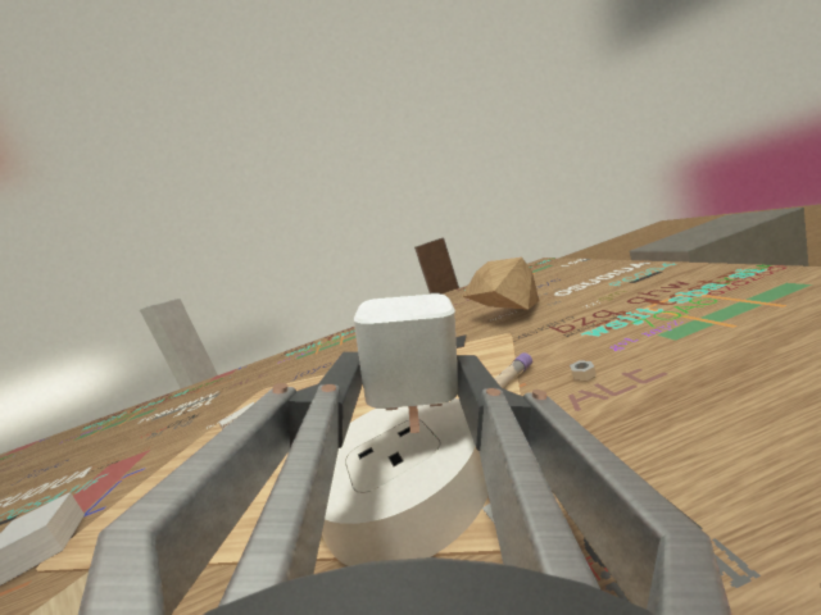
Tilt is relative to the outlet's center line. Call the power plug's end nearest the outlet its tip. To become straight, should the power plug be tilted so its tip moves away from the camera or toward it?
It should be tilted so its tip moves toward the camera.

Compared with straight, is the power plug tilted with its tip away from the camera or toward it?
It's tilted with its tip away from the camera.

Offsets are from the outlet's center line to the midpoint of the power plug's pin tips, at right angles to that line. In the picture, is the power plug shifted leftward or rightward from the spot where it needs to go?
It's shifted rightward.

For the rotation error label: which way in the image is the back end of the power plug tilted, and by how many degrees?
Right, 12°

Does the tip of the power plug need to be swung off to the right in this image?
Yes.

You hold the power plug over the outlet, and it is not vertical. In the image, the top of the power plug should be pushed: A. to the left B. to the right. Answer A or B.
A

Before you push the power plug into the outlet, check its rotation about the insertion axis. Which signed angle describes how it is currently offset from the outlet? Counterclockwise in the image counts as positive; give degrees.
-21°

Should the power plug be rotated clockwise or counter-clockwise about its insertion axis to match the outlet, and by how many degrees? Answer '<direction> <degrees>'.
counter-clockwise 21
